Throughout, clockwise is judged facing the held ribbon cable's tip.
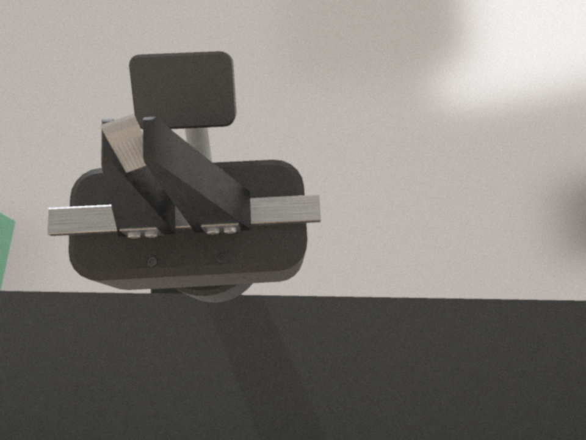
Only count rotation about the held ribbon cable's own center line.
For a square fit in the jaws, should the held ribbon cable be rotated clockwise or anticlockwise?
Clockwise
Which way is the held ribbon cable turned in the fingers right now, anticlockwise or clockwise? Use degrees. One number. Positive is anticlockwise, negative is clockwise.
+19.8
